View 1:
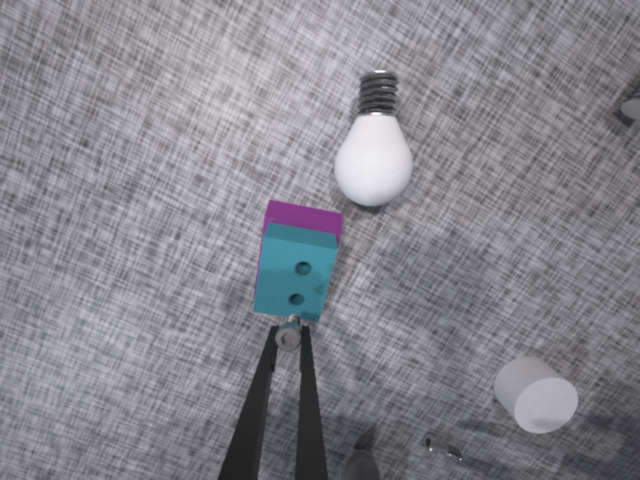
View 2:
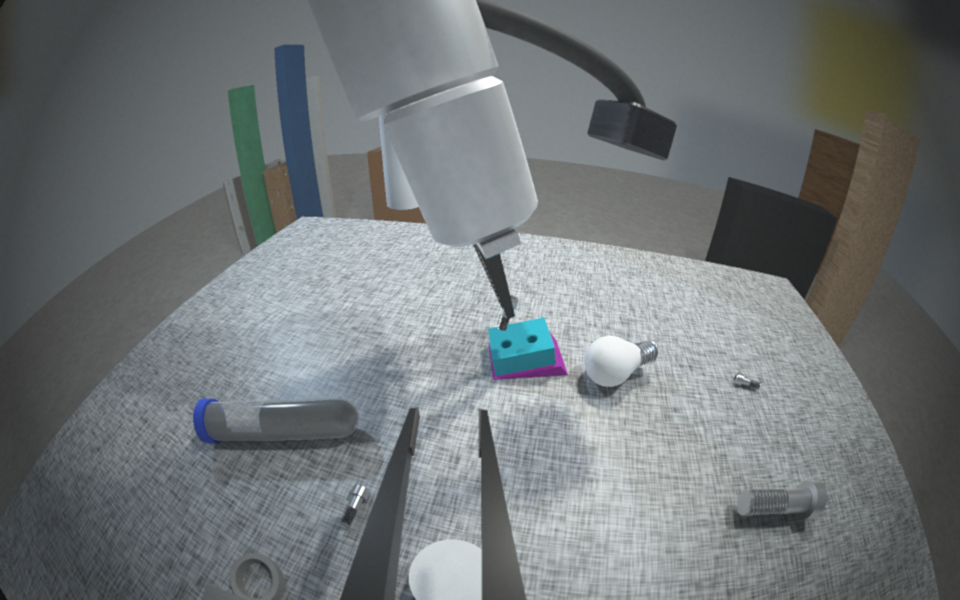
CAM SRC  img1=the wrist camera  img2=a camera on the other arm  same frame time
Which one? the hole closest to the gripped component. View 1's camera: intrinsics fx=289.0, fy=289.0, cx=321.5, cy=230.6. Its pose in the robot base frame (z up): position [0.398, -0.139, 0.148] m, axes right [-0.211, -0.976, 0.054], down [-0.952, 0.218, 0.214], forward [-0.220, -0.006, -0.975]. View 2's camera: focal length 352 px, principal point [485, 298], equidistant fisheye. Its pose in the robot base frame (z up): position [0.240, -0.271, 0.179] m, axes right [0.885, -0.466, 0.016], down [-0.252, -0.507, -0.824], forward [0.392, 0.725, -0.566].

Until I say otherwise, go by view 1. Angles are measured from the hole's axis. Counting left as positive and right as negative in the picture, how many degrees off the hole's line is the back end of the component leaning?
3.6°

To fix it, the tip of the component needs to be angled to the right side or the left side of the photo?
It needs to be angled to the left side.

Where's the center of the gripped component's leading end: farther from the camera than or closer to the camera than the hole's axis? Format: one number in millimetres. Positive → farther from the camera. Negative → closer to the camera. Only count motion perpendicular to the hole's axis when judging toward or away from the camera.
0

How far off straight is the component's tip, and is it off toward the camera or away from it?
25.7°, away from the camera
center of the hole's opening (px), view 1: [296, 300]
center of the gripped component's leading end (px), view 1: [294, 321]
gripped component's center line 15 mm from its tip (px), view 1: [290, 331]
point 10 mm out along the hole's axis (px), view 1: [295, 314]
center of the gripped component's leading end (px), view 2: [502, 328]
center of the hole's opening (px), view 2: [506, 343]
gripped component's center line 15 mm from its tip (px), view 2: [508, 309]
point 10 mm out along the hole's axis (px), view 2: [503, 333]
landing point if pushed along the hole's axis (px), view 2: [505, 343]
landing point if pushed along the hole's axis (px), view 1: [296, 301]
